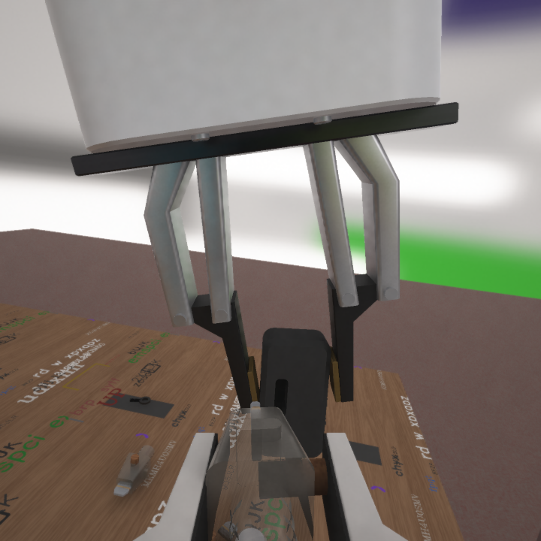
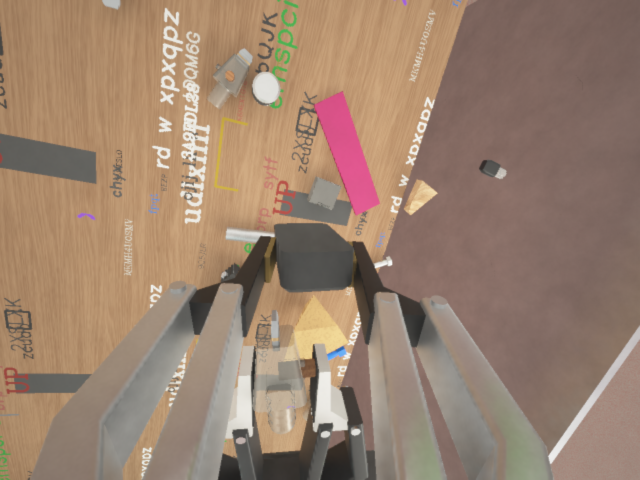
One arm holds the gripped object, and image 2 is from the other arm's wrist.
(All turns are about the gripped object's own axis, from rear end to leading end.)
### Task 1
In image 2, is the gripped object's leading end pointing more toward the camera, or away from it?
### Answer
Toward
